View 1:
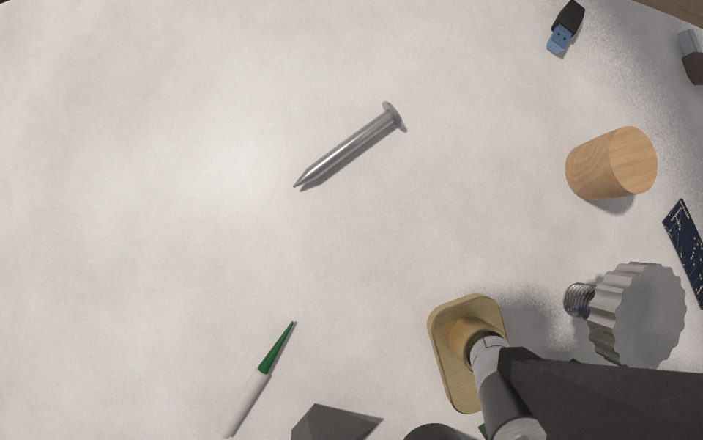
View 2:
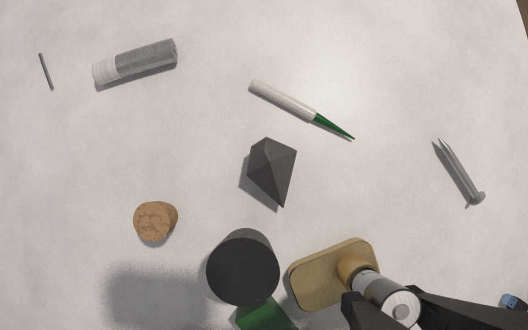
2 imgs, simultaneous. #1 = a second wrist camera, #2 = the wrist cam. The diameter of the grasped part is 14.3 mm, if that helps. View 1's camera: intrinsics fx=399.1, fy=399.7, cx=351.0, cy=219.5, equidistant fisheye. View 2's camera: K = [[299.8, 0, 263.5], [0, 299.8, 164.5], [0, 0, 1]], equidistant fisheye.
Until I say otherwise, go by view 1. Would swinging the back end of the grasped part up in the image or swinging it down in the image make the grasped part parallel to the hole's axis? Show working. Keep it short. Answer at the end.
Tip at [490, 354]
30 mm back along its center line: [505, 398]
If it were straight, that would be at [527, 384]
The difference has a component of 12.8 px down in the image
At about 3.35 px/mm, that's 12.8 / 3.35 = 3.8 mm
Its back end leans asin(3.8 / 30) = 7° that way, so its tip points up in the image
So: up
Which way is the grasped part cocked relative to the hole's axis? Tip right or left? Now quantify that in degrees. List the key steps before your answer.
Tip at [490, 354]
30 mm back along its center line: [505, 398]
If it were straight, that would be at [527, 384]
The difference has a component of 19.1 px left
At about 3.31 px/mm, that's 19.1 / 3.31 = 5.8 mm
Its back end leans asin(5.8 / 30) = 11° that way, so its tip points right
So: right, 11 degrees
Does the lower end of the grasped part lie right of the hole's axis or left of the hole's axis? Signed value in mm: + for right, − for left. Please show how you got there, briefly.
Tip at [490, 354], hole at [486, 351]
Gap along the axis ≈ 3.8 mm
Pushed straight in, it lands at [486, 351]
Its miss has a component of 0.0 px right
Scale that way ≈ 2.66 px/mm
Offset = 0.0 / 2.66 = 0.0 mm
So: 0.0
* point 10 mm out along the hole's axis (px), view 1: [496, 359]
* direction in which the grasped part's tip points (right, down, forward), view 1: [0.18, -0.09, 0.98]
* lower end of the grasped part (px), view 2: [366, 284]
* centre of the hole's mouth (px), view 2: [364, 282]
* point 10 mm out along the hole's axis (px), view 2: [371, 289]
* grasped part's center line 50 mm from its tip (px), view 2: [401, 311]
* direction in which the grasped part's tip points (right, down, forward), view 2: [0.12, 0.22, 0.97]
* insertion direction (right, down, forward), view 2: [-0.02, 0.04, 1.00]
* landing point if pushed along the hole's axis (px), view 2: [364, 282]
